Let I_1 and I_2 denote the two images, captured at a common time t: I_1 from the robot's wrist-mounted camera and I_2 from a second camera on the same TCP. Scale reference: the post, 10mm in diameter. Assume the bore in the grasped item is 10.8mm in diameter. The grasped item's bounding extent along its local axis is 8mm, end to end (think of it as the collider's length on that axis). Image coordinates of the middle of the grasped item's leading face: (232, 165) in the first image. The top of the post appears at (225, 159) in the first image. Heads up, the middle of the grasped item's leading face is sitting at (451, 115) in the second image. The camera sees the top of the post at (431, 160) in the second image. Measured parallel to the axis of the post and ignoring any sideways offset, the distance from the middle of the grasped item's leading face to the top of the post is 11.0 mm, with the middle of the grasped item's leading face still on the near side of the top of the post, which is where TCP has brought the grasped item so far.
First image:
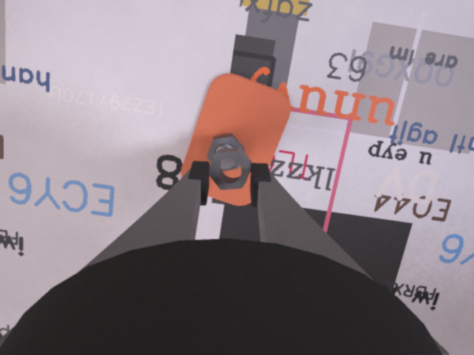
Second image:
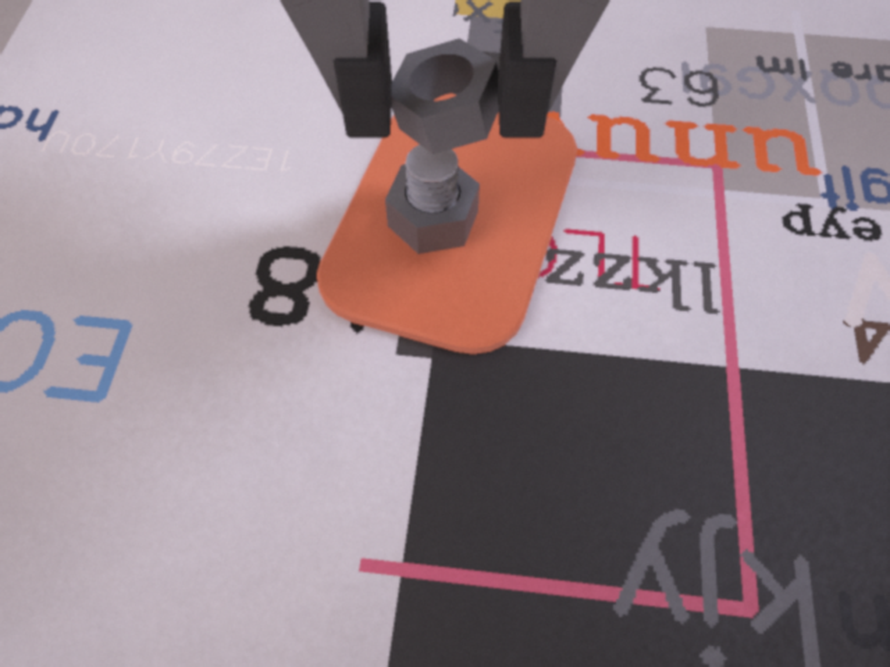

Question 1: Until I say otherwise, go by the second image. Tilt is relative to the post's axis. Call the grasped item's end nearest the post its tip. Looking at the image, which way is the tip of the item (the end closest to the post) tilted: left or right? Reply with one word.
right

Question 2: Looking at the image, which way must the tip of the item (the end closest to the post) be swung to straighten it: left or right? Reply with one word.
left
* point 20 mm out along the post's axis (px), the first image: (224, 171)
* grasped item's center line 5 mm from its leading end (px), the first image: (230, 168)
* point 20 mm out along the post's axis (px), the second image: (429, 73)
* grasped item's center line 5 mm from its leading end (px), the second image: (445, 93)
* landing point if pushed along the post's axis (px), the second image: (451, 160)
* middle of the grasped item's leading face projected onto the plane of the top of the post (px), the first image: (232, 159)
